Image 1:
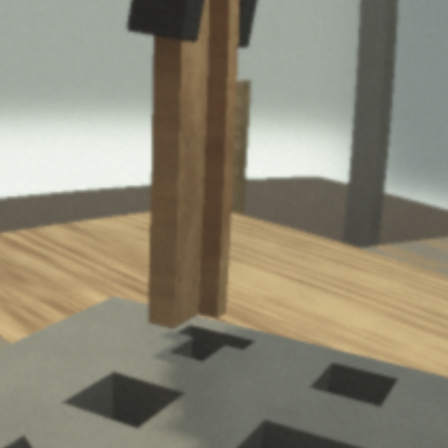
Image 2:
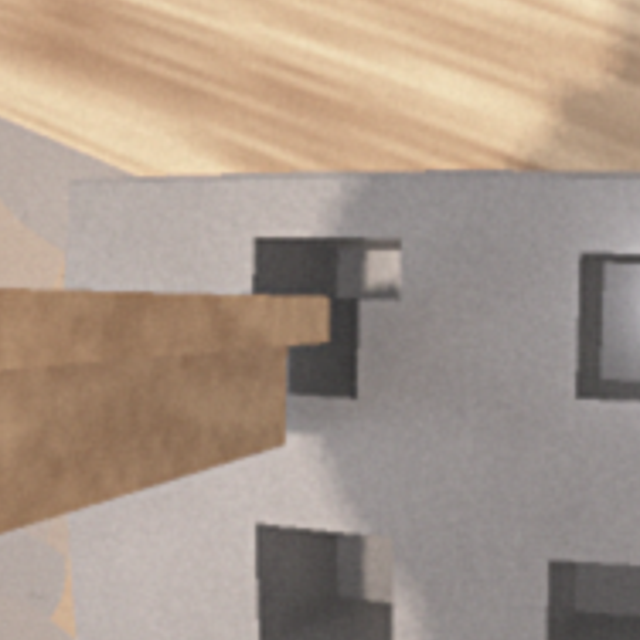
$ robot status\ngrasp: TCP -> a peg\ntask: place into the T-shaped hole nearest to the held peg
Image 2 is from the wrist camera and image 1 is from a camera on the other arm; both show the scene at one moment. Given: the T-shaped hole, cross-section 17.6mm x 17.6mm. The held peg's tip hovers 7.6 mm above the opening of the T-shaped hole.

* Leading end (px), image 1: (178, 315)
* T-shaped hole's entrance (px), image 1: (204, 344)
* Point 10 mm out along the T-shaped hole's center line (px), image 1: (207, 302)
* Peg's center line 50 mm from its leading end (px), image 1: (186, 82)
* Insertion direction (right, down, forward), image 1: [-0.02, 0.92, 0.38]
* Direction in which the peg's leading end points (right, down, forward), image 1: [-0.01, 0.93, 0.37]
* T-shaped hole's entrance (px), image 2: (322, 317)
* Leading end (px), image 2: (259, 369)
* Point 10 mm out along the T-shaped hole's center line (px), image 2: (285, 318)
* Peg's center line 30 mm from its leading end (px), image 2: (87, 392)
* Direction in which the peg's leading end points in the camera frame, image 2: [0.15, -0.02, 0.99]
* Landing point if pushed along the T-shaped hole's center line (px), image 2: (289, 365)
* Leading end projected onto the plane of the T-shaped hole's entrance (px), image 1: (177, 347)

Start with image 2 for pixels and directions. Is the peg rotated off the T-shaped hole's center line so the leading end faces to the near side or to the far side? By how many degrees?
Near side, 0.6°

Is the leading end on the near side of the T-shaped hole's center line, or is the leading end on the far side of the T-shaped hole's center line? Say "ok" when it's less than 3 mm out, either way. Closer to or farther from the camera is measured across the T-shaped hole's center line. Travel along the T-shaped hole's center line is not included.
Far side

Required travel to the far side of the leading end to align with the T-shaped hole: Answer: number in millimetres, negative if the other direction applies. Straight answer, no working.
-4.7

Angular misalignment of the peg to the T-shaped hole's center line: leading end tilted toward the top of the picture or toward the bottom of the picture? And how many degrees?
Down, 0.4°

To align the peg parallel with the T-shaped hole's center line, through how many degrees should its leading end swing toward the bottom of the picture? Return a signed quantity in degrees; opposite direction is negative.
-0.4

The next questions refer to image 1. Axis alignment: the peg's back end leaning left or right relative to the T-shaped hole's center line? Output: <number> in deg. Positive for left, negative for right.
+0.4

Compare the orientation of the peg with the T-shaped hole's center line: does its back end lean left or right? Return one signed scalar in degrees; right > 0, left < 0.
-0.4
